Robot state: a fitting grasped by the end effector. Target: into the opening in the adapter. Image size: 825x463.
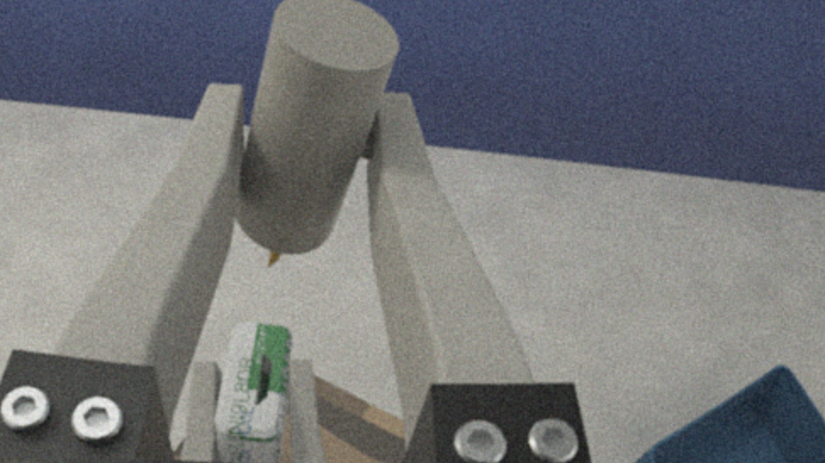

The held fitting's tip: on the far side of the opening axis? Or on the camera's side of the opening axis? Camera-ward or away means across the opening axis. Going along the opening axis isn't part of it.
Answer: camera's side

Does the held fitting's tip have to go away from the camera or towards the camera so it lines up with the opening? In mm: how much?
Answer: away, 4.7 mm

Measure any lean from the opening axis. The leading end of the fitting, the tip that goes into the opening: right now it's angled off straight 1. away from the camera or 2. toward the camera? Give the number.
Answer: 1

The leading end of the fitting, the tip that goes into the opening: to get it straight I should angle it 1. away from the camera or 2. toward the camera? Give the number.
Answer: 2

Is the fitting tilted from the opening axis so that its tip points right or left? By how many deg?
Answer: left, 10°

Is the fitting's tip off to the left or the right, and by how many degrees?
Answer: The left, 10°

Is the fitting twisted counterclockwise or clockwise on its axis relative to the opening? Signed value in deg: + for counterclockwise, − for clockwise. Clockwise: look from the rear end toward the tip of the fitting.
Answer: 2

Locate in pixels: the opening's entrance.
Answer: (264,379)

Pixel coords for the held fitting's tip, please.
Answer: (276,239)

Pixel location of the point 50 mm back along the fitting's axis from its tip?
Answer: (335,34)

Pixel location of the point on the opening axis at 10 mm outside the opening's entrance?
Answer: (264,359)

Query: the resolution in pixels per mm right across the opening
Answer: 3.7

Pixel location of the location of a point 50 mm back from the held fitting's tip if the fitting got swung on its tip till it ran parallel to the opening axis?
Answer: (280,20)

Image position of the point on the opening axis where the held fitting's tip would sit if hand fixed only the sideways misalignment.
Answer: (265,224)

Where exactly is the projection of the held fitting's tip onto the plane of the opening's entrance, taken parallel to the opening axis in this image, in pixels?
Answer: (272,393)
